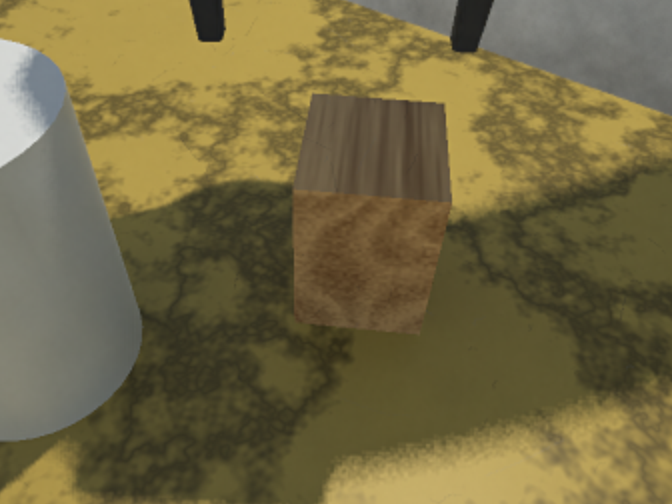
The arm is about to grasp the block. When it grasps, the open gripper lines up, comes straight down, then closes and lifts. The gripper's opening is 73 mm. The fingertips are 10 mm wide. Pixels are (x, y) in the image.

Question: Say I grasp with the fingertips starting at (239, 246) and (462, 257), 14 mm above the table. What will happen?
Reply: It's held firmly, and lifts cleanly.
